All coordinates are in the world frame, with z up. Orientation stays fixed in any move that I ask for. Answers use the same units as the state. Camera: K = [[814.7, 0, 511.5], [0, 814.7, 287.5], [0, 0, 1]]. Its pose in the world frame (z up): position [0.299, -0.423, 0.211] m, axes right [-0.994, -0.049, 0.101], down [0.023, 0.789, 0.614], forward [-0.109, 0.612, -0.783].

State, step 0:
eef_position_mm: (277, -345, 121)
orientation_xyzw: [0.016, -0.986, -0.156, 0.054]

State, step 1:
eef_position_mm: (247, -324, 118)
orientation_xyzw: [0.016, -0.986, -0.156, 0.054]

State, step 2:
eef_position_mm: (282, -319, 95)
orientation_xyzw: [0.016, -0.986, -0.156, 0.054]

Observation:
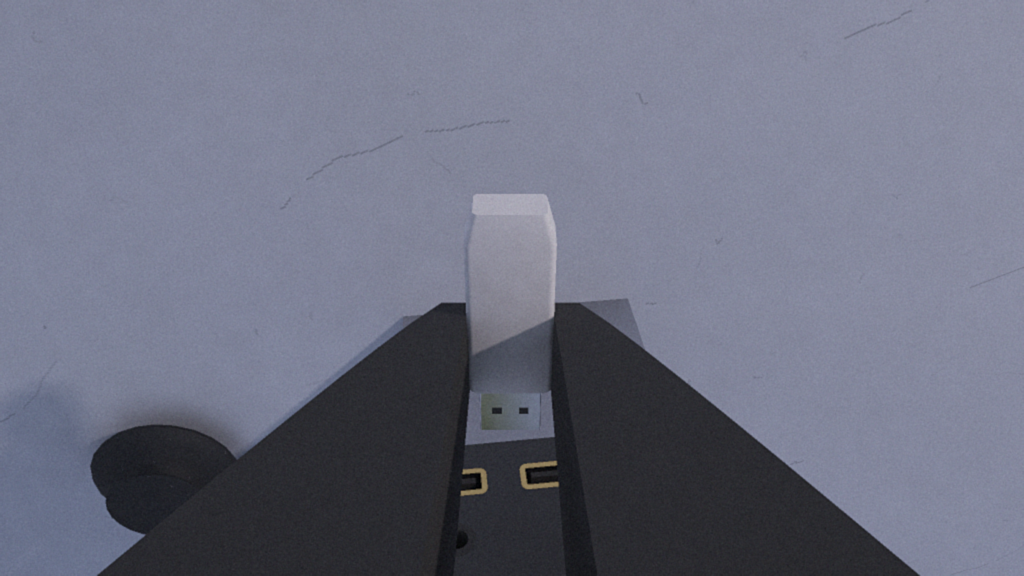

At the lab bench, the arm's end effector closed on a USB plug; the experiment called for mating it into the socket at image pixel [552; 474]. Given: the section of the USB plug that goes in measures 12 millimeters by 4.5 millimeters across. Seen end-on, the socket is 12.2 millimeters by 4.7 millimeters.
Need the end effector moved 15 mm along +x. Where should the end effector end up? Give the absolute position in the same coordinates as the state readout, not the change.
(297, -319, 95)
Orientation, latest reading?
[0.016, -0.986, -0.156, 0.054]
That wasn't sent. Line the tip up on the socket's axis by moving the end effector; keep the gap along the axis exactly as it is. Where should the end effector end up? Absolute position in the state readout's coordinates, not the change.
(273, -320, 91)
